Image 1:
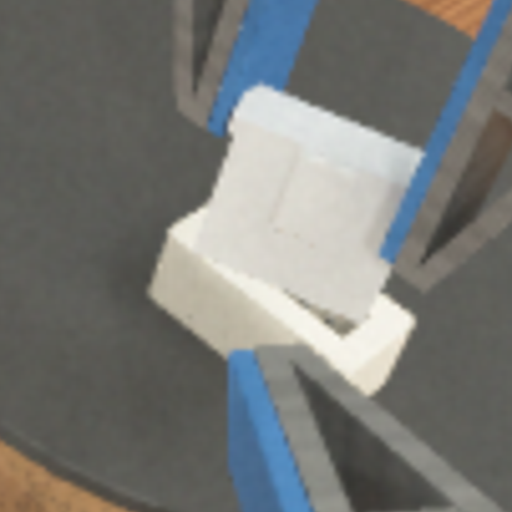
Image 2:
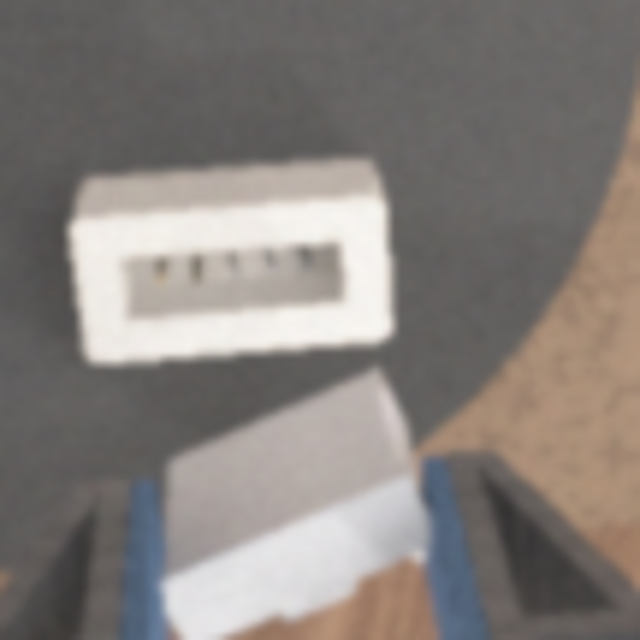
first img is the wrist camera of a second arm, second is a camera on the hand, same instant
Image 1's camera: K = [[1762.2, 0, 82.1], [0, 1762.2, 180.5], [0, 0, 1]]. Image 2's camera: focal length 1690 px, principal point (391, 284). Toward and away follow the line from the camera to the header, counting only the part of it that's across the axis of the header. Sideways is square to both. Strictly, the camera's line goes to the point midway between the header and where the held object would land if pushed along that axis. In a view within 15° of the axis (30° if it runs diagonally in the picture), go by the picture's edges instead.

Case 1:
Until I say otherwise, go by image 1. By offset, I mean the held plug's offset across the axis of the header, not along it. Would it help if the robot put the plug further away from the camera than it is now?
Yes
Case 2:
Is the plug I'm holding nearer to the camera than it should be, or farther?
It's nearer than it should be.
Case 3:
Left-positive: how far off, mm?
0.8 mm
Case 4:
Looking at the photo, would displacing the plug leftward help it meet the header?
No
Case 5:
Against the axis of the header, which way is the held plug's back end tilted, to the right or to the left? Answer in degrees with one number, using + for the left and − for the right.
0
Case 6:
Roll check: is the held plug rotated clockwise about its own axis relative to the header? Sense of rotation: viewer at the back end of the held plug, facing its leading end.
No
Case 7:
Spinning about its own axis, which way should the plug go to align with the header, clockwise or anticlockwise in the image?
It should go clockwise.
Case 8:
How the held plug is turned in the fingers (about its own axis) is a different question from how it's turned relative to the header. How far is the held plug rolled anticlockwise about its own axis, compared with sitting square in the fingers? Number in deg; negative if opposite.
21
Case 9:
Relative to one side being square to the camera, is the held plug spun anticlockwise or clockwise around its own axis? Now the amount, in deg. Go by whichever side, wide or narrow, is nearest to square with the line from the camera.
Clockwise, 1 deg
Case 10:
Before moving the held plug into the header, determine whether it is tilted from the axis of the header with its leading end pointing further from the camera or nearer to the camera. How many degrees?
0 deg
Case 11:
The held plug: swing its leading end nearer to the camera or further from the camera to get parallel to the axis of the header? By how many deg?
0 deg
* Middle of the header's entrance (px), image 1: (291, 275)
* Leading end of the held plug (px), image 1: (284, 273)
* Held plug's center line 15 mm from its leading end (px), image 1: (331, 161)
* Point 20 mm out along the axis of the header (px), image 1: (350, 135)
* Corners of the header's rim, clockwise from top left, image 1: (210, 236), (242, 215), (373, 315), (343, 339)
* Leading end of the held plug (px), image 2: (287, 441)
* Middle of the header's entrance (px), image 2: (234, 281)
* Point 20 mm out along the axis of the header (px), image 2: (237, 391)
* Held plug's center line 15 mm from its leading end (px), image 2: (295, 542)
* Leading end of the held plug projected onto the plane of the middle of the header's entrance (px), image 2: (283, 388)
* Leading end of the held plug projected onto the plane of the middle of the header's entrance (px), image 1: (257, 336)
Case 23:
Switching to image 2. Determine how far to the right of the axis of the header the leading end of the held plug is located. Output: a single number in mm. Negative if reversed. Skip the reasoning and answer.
3.6
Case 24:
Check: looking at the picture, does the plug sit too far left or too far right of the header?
Too far right
